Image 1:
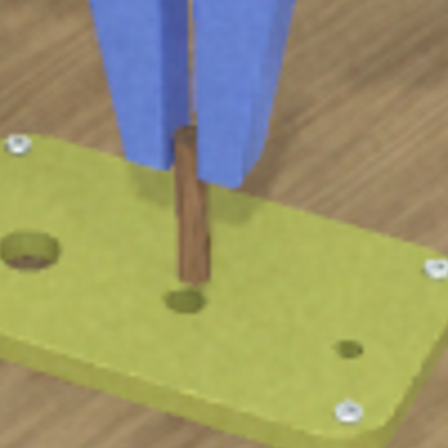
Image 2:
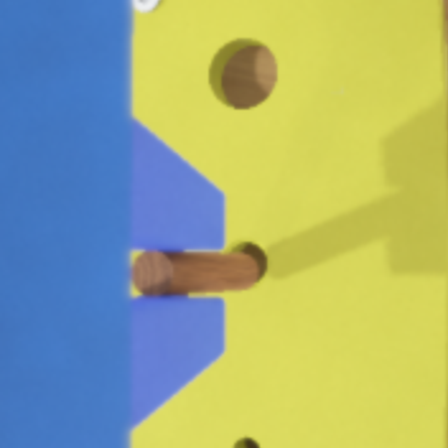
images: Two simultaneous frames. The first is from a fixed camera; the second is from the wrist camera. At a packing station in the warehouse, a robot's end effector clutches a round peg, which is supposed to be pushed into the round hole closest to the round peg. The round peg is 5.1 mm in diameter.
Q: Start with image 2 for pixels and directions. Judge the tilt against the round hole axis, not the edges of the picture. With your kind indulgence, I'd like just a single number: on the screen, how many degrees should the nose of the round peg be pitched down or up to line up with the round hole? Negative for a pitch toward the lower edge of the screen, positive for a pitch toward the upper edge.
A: +2°
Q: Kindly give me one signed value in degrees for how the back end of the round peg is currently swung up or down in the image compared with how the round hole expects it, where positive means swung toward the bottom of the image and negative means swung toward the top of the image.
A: -2°
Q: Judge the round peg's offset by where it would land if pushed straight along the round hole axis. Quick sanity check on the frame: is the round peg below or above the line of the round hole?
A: Below
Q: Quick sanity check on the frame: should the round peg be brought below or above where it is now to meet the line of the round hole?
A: Above
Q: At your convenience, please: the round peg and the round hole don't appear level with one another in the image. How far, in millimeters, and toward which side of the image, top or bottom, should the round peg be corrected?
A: Toward the top, 1.1 mm
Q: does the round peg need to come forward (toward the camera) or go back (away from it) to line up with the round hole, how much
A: back, 0.7 mm
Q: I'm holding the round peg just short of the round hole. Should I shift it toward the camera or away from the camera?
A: I should shift it away from the camera.
